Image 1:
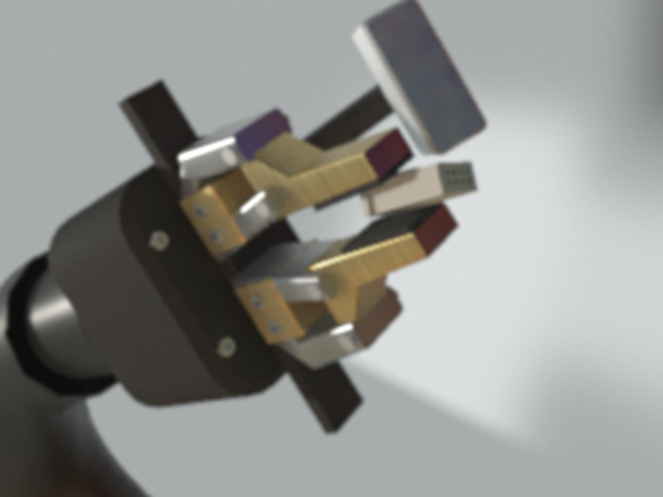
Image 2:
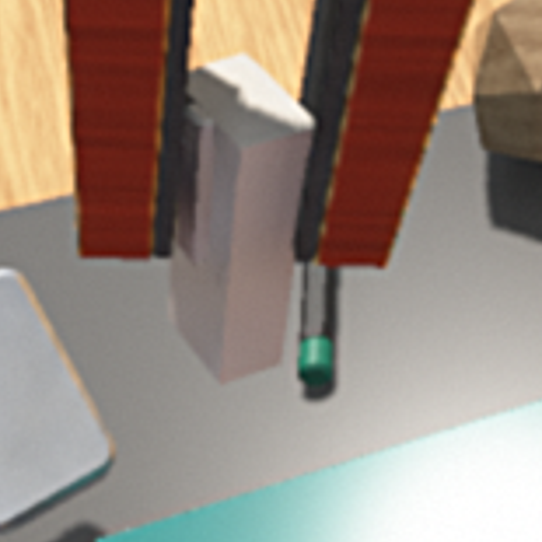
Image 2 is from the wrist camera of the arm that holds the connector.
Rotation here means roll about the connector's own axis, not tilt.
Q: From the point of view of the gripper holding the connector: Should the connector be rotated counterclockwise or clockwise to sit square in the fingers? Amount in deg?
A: 26 degrees clockwise
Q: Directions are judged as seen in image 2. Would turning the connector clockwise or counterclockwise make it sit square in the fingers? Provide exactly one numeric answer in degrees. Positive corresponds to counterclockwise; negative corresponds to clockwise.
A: -26
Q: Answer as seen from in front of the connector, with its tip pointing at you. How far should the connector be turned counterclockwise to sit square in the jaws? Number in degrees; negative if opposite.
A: 26
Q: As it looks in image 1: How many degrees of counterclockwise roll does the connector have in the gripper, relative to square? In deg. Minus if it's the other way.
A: -26
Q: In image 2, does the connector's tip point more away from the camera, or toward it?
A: Away
